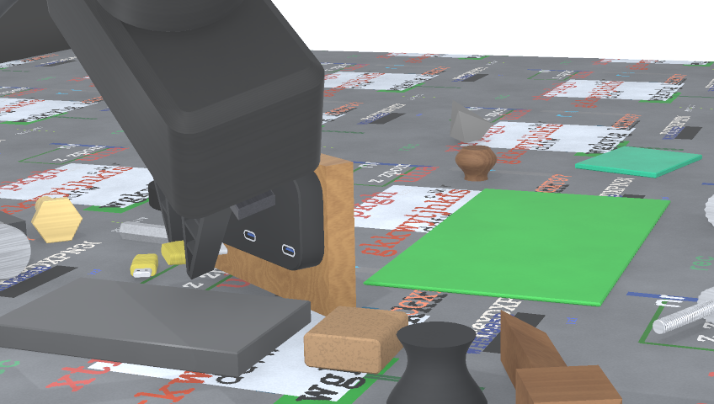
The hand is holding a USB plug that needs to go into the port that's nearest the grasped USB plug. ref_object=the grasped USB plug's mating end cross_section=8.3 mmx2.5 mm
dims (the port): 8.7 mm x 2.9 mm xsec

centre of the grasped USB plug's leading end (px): [224, 247]
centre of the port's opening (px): [249, 235]
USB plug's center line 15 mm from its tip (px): [191, 251]
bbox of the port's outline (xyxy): [244, 231, 254, 240]
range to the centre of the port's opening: 58.0 cm
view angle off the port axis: 61 deg
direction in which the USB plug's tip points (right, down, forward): [0.88, -0.10, 0.46]

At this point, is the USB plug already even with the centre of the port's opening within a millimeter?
no
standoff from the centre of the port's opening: 14 mm
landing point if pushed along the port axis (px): [252, 241]
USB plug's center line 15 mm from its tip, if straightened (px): [193, 253]

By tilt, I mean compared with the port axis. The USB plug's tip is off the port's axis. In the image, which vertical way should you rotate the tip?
Up

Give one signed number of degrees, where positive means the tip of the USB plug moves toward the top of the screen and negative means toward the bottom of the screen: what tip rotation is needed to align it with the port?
4

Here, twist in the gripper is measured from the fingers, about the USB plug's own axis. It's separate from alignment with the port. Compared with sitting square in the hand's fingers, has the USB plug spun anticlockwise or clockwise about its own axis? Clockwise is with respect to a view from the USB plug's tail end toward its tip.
anticlockwise

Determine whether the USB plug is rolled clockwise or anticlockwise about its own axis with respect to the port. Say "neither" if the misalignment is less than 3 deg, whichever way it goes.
clockwise

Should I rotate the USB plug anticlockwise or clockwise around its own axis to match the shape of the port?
anticlockwise

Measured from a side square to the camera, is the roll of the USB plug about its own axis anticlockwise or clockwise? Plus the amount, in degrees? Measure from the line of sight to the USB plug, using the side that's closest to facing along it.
clockwise, 34 deg

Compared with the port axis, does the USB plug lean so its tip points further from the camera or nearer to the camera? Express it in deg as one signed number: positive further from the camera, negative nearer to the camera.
-6
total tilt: 7 deg
